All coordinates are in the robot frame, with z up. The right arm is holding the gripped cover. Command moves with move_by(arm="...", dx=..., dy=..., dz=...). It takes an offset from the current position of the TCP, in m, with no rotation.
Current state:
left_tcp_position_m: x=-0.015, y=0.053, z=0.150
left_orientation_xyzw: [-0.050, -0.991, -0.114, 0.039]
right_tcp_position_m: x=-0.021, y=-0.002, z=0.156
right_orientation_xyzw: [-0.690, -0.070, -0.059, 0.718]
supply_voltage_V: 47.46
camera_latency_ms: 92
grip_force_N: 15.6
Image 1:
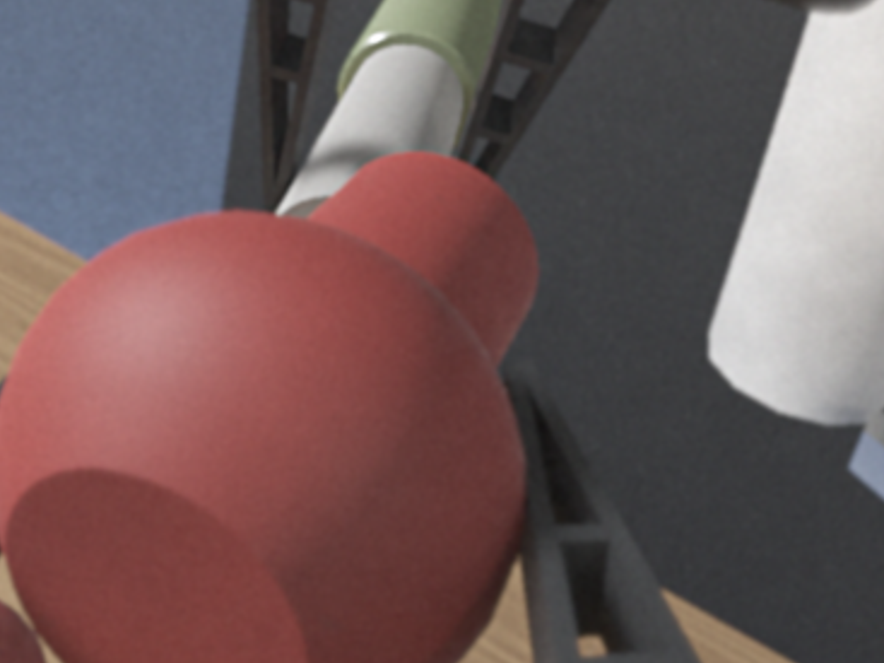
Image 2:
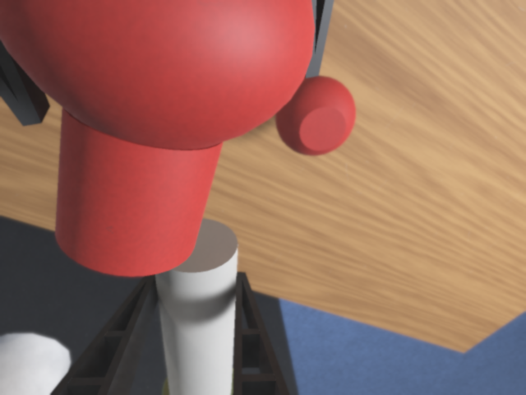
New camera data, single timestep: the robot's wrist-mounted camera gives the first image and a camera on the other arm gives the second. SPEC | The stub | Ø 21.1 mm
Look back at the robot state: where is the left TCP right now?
x=-0.015, y=0.053, z=0.150
